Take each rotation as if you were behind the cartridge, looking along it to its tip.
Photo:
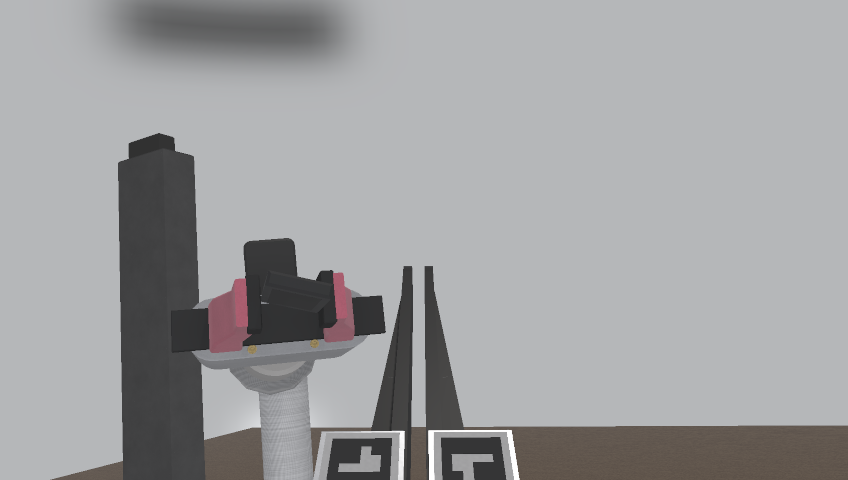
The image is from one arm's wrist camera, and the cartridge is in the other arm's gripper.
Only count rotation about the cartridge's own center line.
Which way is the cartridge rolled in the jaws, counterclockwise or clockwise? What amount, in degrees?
counterclockwise, 16 degrees

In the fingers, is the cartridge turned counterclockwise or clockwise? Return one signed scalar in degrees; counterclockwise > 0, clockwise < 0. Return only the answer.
16

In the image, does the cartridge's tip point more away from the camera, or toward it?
toward
